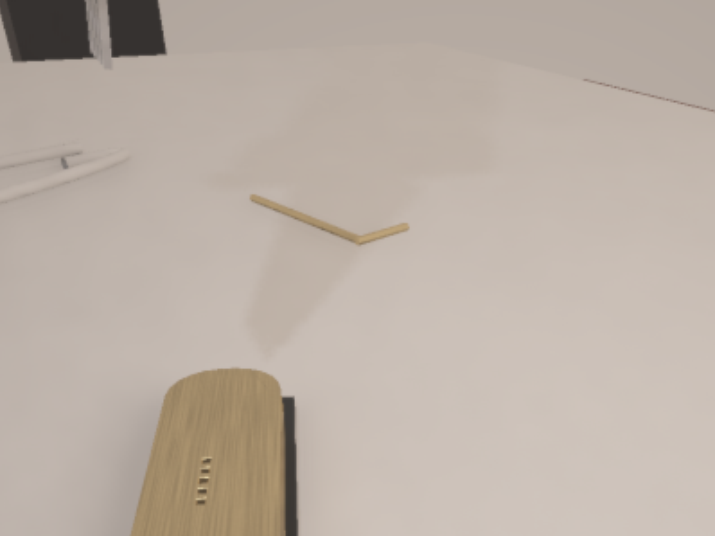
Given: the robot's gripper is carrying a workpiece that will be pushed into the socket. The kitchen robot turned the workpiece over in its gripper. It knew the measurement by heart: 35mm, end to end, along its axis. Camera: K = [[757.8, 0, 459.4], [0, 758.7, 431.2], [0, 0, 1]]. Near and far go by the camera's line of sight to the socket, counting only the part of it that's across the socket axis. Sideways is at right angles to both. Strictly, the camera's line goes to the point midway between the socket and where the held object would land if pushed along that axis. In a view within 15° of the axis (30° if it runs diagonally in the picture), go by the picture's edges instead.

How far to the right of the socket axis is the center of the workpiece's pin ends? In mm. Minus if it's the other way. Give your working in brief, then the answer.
Tip at [101, 60], socket at [203, 480]
Gap along the axis ≈ 79.2 mm
Pushed straight in, it lands at [186, 482]
Its miss has a component of 16.8 px left
Scale that way ≈ 5.11 px/mm
Offset = 16.8 / 5.11 = 3.3 mm
Final answer: -3.3

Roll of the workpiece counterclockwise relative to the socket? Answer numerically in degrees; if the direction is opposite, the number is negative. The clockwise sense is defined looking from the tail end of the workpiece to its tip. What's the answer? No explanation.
18

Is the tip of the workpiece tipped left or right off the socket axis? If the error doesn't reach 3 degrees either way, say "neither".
left
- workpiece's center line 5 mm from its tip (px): [97, 22]
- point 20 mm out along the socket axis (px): [188, 398]
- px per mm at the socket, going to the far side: 2.8
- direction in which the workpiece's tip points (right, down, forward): [-0.15, 0.84, 0.51]
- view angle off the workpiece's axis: 82 degrees
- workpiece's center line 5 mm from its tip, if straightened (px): [93, 22]
